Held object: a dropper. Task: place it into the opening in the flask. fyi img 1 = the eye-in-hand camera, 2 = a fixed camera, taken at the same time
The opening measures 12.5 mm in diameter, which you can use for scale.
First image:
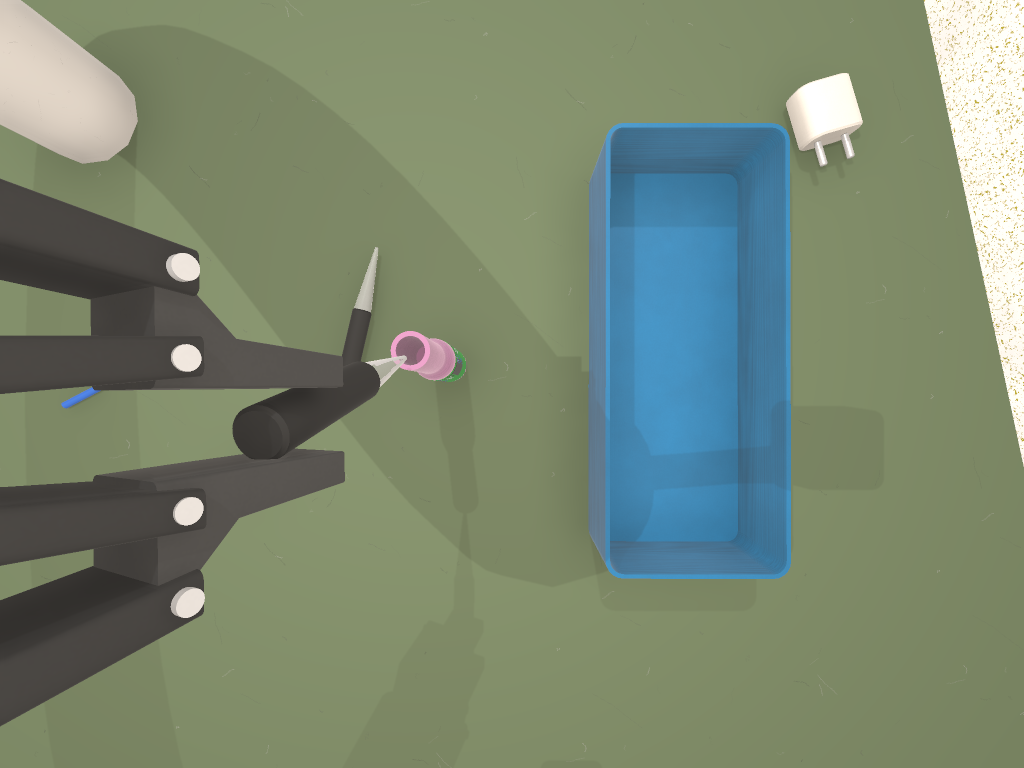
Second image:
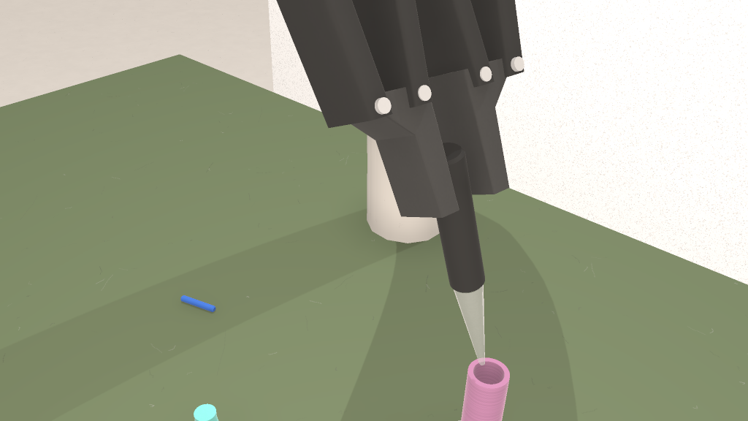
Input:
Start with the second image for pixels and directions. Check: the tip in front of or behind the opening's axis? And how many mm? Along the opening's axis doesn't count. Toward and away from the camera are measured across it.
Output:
In front, 2.2 mm
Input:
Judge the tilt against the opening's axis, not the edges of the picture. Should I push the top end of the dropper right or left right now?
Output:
Right
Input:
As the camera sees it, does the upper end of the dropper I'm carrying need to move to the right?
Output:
Yes
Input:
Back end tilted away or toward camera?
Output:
toward
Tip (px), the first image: [404, 358]
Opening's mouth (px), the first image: [410, 350]
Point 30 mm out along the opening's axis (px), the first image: [392, 344]
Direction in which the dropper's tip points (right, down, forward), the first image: [0.09, -0.22, 0.97]
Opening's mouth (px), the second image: [488, 372]
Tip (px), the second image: [482, 363]
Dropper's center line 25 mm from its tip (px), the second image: [474, 319]
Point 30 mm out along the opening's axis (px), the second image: [497, 315]
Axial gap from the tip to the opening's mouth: 6.5 mm
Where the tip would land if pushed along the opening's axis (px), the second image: [480, 374]
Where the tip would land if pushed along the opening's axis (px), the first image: [407, 359]
